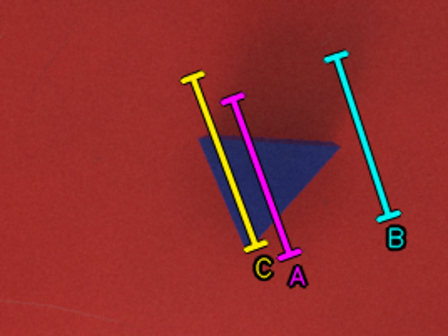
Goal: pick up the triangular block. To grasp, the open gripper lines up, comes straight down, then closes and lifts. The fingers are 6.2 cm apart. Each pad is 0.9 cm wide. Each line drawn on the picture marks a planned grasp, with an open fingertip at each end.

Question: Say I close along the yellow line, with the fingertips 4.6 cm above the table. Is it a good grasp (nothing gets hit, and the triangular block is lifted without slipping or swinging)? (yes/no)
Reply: no
